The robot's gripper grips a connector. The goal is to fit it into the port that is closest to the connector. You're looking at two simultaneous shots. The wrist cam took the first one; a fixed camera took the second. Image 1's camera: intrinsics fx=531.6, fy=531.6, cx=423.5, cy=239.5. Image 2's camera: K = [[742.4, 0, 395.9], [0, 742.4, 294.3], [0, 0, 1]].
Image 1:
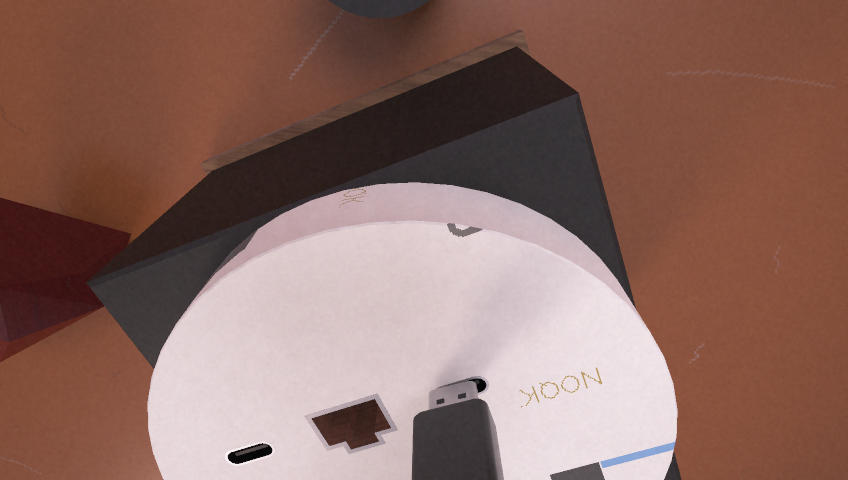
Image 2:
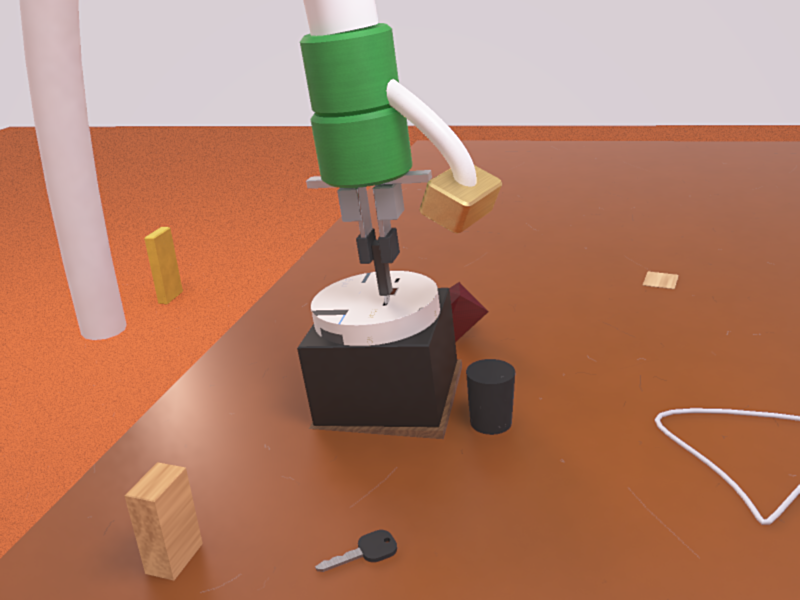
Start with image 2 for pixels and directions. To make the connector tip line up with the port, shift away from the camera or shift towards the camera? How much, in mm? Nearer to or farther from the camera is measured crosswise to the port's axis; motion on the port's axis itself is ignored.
Towards, 0.6 mm
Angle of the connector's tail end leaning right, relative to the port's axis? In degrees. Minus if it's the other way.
-1
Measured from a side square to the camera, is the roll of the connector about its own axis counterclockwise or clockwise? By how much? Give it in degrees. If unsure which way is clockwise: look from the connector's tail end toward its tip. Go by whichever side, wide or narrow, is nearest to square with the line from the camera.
Unclear from this view: probably between 25° clockwise and 16° counterclockwise. A closer look or another angle would help.
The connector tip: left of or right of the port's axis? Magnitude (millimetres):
Right, 1.7 mm
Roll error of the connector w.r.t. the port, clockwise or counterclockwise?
Clockwise
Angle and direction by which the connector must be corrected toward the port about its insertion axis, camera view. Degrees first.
3° counterclockwise
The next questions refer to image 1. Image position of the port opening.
(460, 390)
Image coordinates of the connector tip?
(452, 389)
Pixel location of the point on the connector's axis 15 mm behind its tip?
(457, 464)
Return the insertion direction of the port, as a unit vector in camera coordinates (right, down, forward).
[0.01, -0.44, 0.90]
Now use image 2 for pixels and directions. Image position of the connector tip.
(387, 301)
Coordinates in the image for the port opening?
(385, 303)
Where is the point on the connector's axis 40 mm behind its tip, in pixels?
(379, 250)
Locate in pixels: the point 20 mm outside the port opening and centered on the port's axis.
(381, 278)
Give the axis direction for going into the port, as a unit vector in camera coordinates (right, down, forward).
[0.13, 0.91, 0.40]
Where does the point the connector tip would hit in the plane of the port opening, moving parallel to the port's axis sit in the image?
(387, 302)
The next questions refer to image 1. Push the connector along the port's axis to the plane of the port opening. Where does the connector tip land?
(452, 385)
